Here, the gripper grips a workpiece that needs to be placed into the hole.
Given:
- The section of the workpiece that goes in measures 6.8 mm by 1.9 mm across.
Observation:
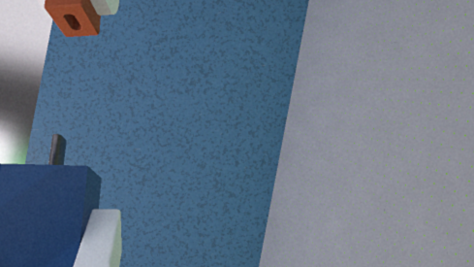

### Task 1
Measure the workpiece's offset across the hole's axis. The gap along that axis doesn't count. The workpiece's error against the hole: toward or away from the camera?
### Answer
Away

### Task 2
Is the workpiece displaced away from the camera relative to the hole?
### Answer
Yes
